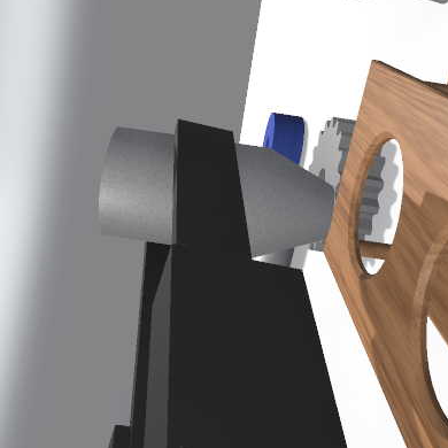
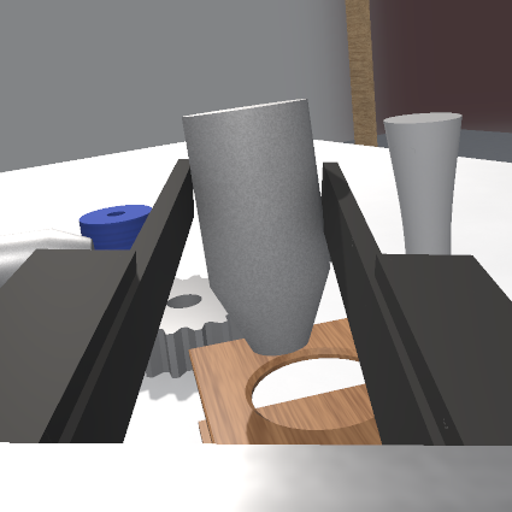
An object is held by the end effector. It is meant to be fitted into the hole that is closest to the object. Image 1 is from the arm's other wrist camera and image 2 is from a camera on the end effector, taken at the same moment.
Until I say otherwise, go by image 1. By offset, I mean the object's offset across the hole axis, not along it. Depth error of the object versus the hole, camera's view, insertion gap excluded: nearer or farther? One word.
farther

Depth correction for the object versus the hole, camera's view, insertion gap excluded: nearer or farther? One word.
nearer

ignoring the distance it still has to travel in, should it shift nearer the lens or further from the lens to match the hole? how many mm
nearer the lens, 11.4 mm

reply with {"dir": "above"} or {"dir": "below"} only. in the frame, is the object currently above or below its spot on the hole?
{"dir": "below"}

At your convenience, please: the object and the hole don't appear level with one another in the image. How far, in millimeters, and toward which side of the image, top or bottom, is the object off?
Toward the bottom, 3.5 mm

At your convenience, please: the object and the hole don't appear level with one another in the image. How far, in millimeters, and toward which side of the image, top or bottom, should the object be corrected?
Toward the top, 3.5 mm

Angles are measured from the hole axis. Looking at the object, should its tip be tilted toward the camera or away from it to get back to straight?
away
